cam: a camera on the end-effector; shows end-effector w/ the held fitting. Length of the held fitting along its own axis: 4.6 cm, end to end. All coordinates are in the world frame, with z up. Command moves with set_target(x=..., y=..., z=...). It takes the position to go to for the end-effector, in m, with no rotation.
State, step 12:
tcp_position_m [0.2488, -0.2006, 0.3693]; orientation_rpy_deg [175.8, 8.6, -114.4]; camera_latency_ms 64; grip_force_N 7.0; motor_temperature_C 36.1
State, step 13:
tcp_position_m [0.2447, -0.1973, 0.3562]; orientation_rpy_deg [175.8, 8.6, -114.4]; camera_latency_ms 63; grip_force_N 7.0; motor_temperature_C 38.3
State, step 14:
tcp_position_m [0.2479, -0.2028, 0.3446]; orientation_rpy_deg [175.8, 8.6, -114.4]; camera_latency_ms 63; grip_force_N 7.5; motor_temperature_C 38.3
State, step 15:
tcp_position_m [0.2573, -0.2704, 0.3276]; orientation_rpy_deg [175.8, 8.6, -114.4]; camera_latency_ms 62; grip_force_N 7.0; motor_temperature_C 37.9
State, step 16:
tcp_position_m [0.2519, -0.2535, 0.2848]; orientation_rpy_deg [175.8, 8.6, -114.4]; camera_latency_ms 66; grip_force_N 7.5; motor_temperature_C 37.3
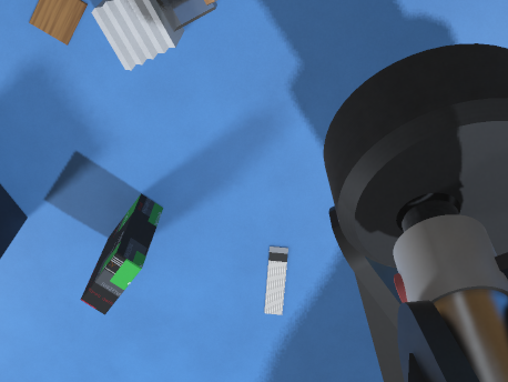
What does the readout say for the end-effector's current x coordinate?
0.2519 m

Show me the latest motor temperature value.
37.3 C
